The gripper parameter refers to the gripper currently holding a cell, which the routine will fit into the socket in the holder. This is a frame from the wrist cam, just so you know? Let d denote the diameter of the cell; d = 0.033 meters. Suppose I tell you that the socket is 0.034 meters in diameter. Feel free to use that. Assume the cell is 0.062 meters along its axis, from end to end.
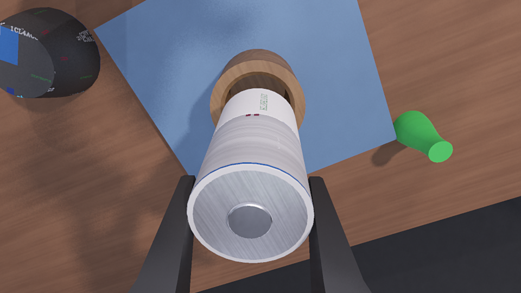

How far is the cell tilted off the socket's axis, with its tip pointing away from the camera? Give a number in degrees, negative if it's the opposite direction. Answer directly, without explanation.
-2
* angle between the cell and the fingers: 33°
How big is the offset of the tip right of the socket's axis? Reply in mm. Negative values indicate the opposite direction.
0.0
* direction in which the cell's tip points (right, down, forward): [0.03, -0.47, 0.88]
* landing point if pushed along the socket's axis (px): (257, 108)
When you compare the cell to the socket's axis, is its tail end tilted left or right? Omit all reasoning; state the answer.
left
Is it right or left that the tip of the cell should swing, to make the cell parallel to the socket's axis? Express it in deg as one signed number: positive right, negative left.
-2
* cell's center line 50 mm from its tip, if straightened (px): (258, 187)
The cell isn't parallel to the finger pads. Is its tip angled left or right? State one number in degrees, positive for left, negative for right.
-3
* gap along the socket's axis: 22.7 mm
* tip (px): (257, 124)
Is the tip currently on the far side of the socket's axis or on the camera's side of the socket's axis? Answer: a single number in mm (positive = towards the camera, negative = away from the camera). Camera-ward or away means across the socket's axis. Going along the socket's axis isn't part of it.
0.4
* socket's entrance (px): (257, 109)
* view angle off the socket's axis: 18°
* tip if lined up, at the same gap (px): (257, 125)
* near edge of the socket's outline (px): (257, 75)
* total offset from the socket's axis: 0.4 mm
